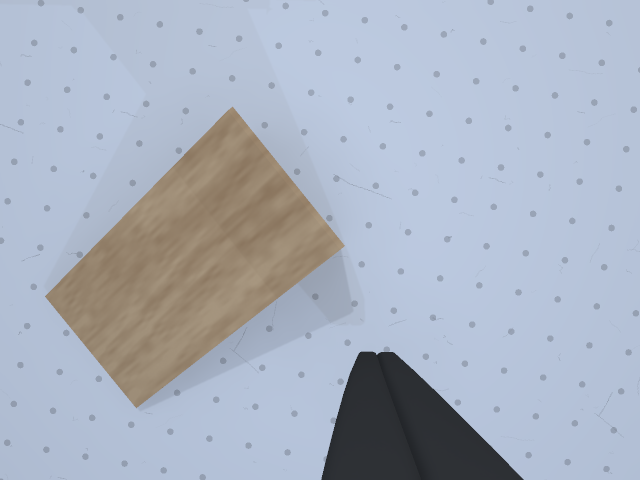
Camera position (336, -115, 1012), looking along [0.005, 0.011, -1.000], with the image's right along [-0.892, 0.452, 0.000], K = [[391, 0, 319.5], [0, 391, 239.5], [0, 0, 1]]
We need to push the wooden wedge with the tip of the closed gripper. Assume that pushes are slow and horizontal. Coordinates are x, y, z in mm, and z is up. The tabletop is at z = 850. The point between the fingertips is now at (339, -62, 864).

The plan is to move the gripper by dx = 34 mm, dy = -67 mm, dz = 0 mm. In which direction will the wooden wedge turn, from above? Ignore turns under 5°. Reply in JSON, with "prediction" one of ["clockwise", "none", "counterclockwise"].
{"prediction": "none"}
